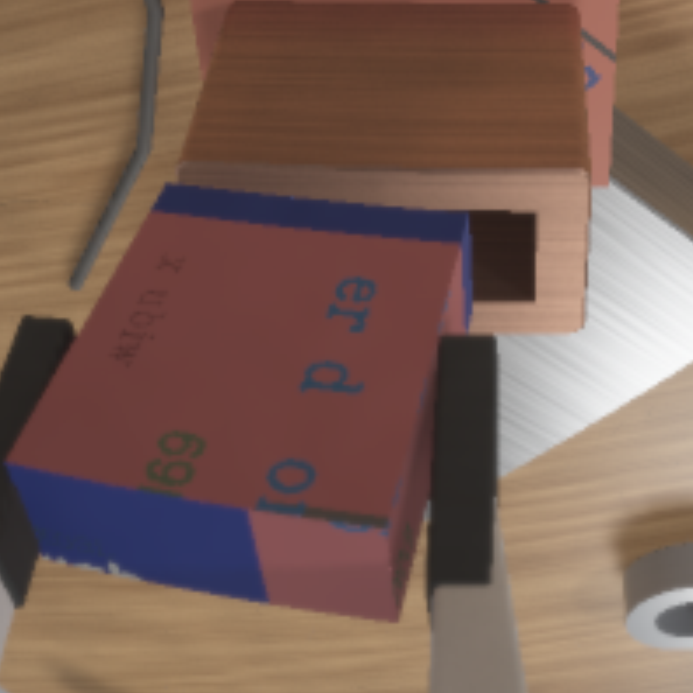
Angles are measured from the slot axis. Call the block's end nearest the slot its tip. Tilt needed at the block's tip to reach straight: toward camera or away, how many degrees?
Toward, 4°

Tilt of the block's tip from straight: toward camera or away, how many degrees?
Away, 4°

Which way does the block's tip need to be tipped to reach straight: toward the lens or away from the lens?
Toward the lens, by 4°.

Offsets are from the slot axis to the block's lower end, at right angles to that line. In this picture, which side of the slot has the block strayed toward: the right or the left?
It has strayed toward the left.

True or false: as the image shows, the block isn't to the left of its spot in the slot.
False

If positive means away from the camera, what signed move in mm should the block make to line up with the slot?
+8.0 mm

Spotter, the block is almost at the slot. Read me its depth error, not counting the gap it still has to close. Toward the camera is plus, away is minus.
+8.0 mm

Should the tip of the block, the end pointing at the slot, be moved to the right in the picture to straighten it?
No

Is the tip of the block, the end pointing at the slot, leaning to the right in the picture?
Yes
